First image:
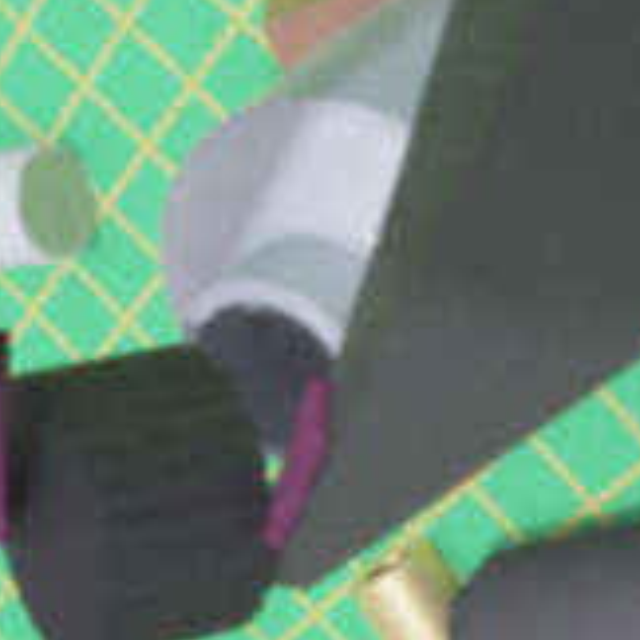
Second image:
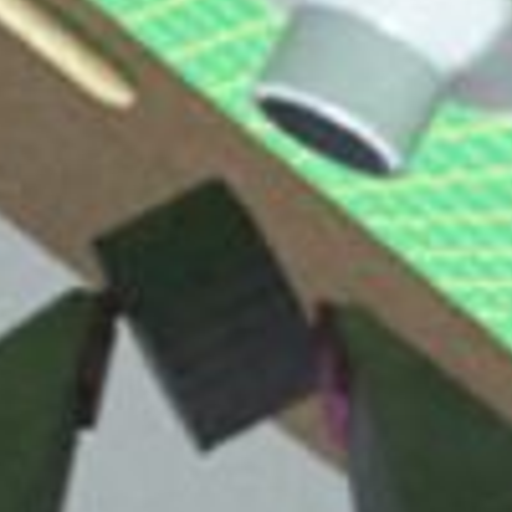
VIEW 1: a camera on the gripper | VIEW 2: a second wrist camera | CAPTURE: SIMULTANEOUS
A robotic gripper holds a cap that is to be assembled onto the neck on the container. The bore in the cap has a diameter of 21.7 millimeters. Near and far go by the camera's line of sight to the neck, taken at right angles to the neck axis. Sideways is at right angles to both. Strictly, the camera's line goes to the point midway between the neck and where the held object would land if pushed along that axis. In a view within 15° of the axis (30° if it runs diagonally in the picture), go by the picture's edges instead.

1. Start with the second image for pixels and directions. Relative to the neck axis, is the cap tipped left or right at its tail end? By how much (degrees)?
33 degrees left

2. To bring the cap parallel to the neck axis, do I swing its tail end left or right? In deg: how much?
33 degrees right

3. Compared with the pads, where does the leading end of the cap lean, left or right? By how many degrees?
58 degrees right
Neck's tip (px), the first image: (268, 376)
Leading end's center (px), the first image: (202, 487)
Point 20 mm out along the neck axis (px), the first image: (165, 485)
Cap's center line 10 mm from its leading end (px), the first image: (102, 510)
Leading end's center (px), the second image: (270, 282)
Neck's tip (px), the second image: (324, 136)
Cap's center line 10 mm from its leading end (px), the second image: (190, 324)
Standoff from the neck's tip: 17.5 mm
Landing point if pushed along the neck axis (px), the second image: (343, 148)
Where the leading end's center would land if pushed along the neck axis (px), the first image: (290, 391)

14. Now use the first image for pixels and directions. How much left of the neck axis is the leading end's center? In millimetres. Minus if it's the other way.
-2.6

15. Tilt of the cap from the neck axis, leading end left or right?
Right

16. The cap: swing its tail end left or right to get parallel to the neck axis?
Right
